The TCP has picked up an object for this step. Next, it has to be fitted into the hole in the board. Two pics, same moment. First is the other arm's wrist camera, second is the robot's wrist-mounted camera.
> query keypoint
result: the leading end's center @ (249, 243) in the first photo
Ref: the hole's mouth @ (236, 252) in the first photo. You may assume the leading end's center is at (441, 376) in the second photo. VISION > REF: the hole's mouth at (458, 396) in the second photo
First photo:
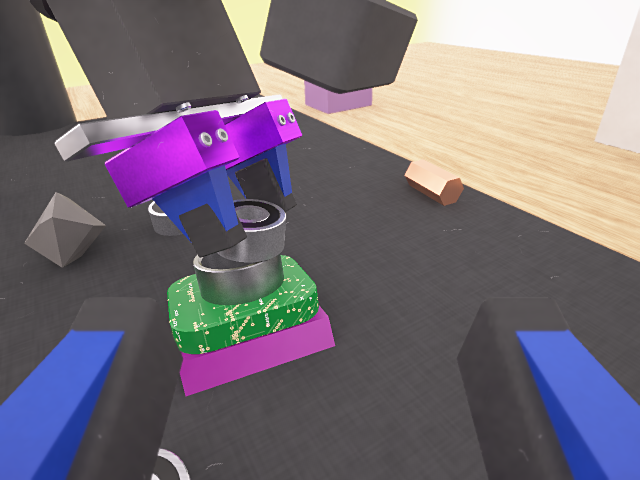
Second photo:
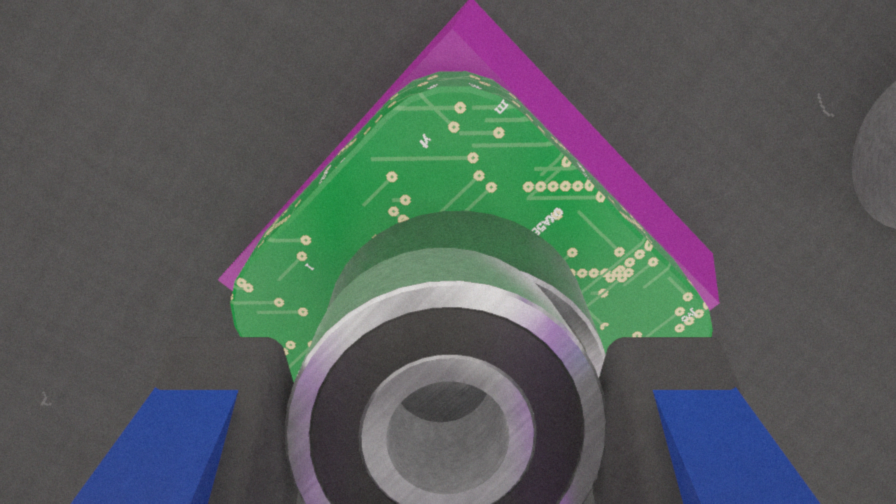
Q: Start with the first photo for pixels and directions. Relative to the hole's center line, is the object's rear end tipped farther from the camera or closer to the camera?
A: Closer

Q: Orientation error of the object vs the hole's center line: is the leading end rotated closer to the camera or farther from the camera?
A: Farther

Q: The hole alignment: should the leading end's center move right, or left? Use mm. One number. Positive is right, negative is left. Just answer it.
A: -5.7

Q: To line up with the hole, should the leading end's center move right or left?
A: Left

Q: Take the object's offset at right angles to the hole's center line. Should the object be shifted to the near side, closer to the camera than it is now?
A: No

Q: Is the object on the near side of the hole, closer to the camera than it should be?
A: Yes

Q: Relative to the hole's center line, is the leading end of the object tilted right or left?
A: Left
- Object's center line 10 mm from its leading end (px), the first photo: (249, 221)
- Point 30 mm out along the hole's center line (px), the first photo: (222, 181)
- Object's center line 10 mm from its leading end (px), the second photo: (446, 419)
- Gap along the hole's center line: 3.5 mm
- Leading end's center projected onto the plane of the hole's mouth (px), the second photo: (441, 357)
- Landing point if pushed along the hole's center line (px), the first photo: (250, 251)

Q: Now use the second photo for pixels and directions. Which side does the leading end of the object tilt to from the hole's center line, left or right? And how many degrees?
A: Left, 3°

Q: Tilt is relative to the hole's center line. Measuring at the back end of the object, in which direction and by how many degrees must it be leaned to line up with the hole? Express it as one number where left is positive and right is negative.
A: +3°
